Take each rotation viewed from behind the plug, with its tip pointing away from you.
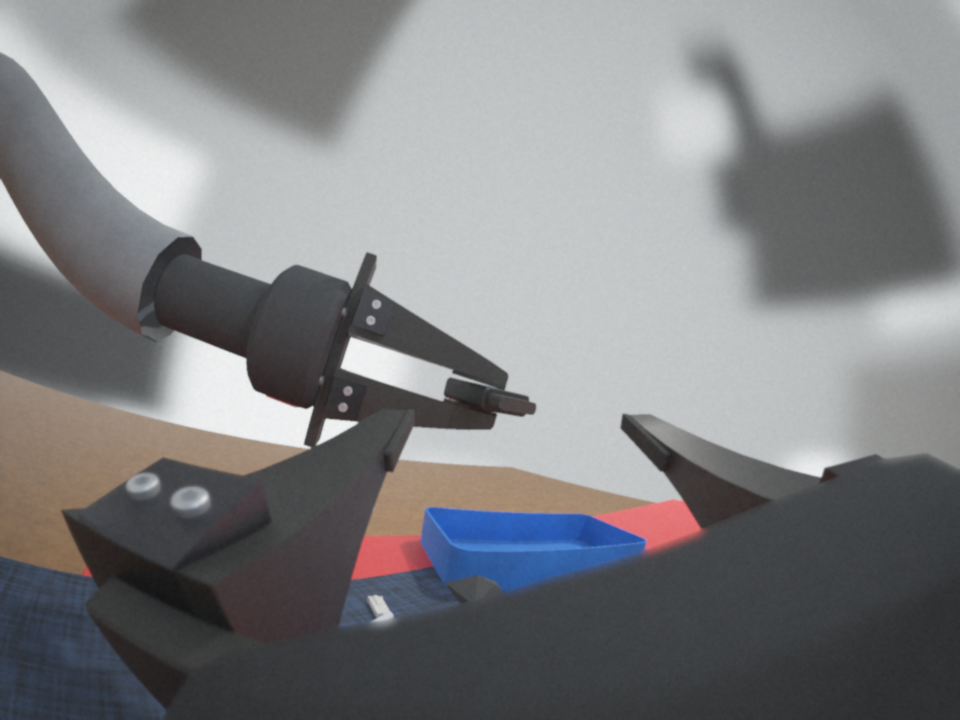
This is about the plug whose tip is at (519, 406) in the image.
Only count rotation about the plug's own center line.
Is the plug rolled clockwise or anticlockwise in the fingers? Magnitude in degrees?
Clockwise, 4°
